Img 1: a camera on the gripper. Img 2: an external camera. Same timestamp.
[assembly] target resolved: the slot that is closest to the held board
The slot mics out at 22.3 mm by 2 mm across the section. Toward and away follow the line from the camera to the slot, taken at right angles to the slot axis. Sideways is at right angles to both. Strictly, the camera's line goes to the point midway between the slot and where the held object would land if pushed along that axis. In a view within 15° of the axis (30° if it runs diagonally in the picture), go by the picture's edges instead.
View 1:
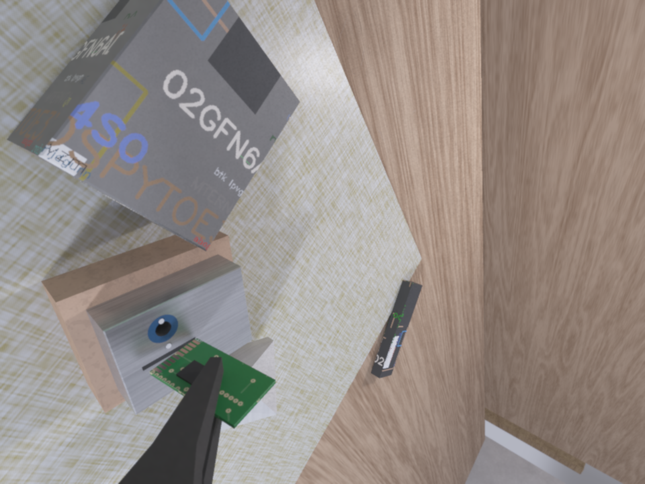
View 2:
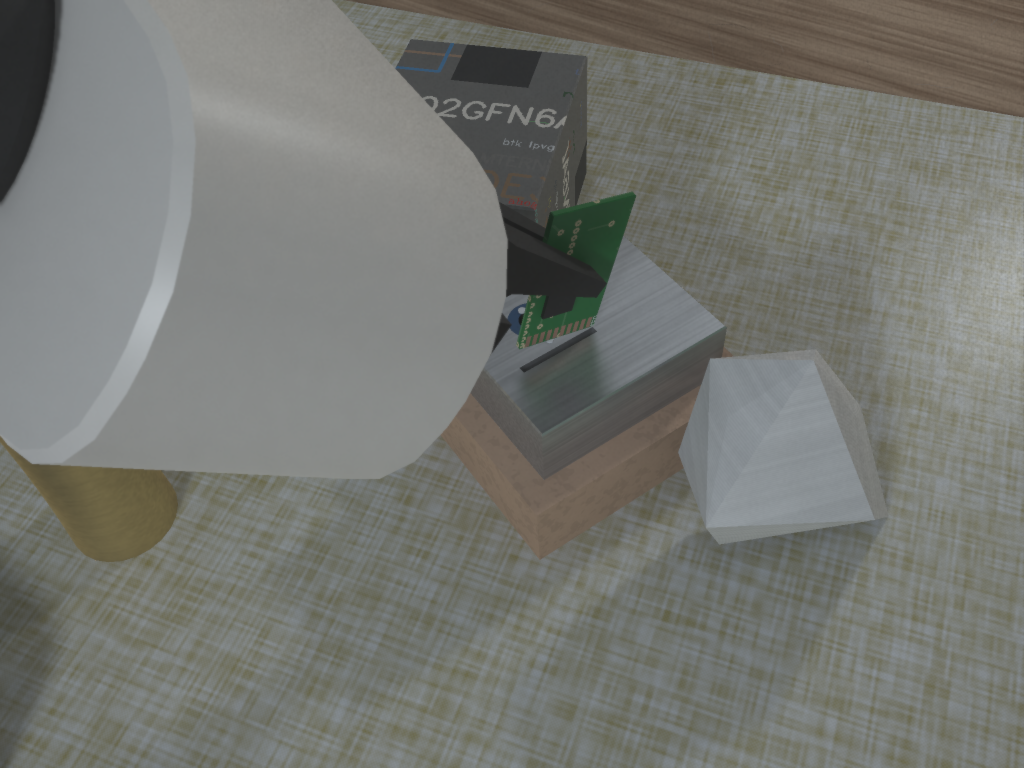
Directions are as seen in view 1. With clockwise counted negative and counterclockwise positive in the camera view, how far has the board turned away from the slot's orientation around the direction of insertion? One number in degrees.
-3.4°

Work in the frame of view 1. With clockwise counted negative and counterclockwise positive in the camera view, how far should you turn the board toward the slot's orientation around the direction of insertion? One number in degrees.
+3.4°

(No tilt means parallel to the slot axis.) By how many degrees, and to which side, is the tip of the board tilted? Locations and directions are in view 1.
10.2° to the left

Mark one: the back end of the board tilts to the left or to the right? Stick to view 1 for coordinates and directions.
right

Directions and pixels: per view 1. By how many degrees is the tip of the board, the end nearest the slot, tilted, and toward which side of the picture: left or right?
10.2° to the left

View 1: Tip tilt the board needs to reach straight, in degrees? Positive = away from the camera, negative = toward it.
+8.6°

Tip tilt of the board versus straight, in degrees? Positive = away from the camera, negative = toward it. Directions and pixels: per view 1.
-8.6°

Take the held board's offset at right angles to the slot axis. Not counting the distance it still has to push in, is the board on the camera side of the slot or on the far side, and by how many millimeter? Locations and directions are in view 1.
On the camera side, 1.3 mm.

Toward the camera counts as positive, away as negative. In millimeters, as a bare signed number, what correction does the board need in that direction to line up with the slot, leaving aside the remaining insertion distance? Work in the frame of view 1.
-1.3
